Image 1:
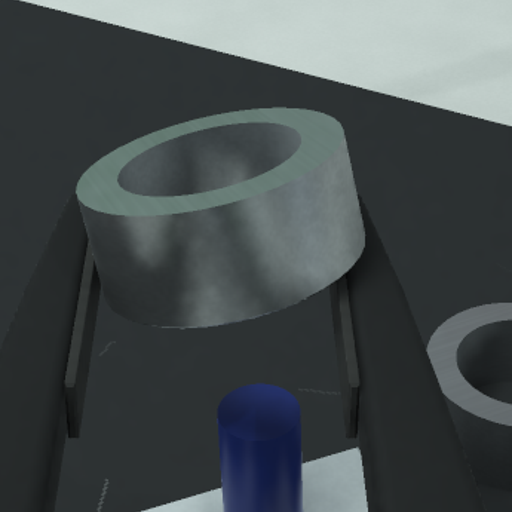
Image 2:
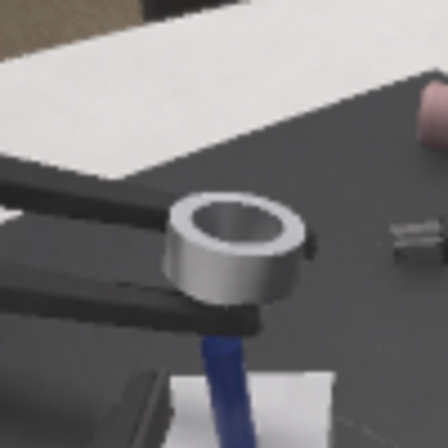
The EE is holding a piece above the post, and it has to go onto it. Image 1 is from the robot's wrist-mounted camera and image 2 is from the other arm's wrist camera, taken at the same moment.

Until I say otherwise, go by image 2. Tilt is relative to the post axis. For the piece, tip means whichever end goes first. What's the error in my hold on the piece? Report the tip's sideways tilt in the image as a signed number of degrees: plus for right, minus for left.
-15°

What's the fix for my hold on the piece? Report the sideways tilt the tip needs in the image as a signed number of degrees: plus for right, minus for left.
15°

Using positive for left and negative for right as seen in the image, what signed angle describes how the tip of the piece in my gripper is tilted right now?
15°

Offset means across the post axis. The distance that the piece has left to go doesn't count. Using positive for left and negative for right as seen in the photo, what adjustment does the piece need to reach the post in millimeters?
+4 mm

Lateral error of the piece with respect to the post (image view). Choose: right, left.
Right

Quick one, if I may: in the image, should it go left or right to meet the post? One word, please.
left

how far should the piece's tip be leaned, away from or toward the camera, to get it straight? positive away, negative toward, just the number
+3°
